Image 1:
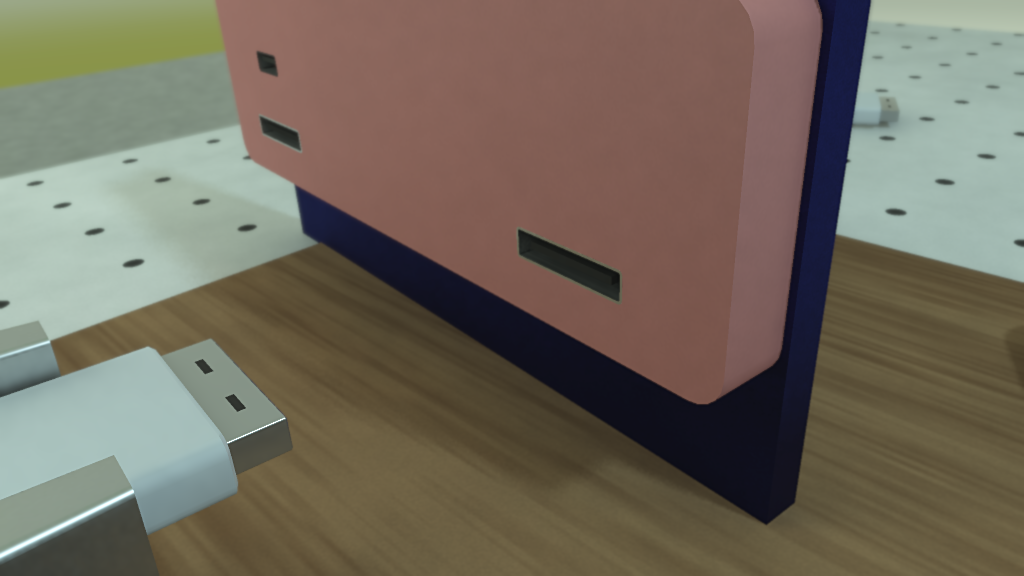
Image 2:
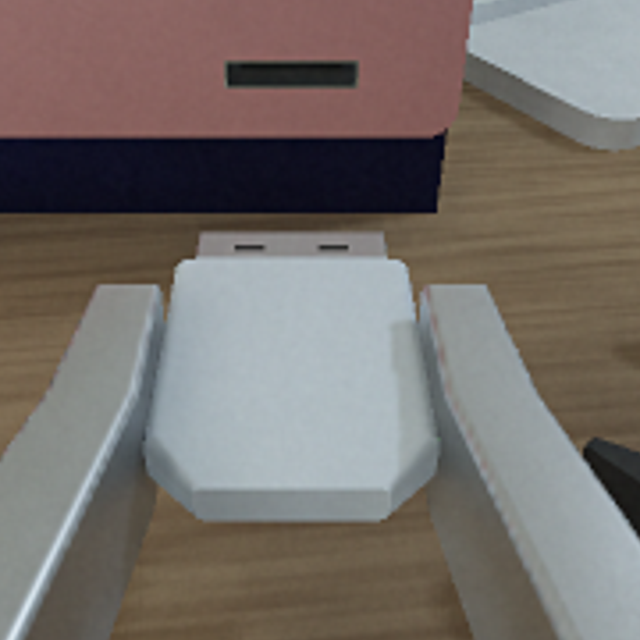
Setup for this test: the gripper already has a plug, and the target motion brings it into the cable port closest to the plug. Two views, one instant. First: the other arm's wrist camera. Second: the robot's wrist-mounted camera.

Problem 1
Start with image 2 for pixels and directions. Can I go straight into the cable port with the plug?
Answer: Yes. It's lined up and straight, so slide it straight in.
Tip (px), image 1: (249, 389)
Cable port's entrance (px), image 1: (565, 263)
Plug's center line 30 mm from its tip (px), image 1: (20, 481)
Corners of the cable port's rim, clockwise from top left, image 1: (518, 228), (620, 273), (619, 302), (519, 254)
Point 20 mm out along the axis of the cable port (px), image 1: (481, 297)
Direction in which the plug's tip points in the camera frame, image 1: [0.78, -0.31, 0.54]
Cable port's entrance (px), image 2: (291, 74)
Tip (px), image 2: (291, 246)
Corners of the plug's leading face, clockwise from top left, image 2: (199, 231), (383, 231), (381, 260), (202, 260)
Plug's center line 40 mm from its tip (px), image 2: (291, 455)
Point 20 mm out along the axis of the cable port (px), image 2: (291, 118)
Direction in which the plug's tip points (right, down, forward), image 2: [0.00, -0.59, 0.81]
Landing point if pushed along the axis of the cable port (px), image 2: (291, 74)
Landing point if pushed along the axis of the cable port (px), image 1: (566, 263)
